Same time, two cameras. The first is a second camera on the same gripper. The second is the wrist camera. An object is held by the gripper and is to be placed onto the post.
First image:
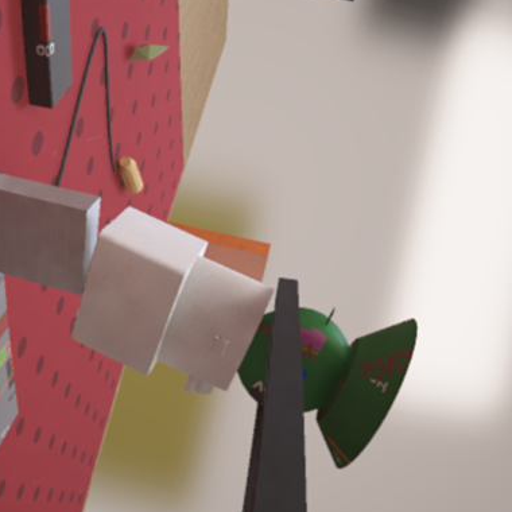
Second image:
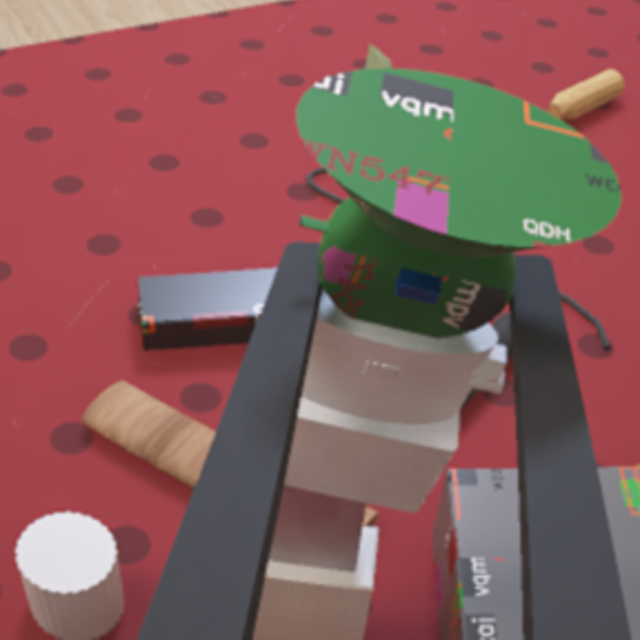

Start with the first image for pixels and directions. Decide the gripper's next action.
Swing the object's rear end 12 degrees toward the top of the picture, pivoting on its leading end. Move the object 5.9 mm toward the top of the picture. Then guide it straight on.
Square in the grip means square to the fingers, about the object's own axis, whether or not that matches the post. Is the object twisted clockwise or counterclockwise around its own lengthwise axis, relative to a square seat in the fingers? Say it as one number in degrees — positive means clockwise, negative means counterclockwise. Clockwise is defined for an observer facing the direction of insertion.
1
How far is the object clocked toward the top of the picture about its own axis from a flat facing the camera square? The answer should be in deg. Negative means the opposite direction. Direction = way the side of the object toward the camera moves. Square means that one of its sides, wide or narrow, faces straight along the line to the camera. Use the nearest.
-36
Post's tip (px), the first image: [90, 246]
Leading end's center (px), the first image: [99, 273]
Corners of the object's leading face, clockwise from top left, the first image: [98, 232], [130, 204], [100, 305], [70, 339]
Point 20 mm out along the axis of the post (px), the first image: [167, 265]
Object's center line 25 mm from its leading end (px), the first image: [189, 316]
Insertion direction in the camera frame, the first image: [-0.98, -0.21, 0.07]
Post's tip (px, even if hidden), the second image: [308, 451]
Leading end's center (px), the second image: [334, 454]
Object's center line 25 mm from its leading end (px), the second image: [369, 375]
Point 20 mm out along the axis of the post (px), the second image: [314, 379]
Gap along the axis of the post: 3.8 mm
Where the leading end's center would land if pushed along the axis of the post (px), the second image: [333, 467]
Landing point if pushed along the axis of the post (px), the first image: [85, 269]
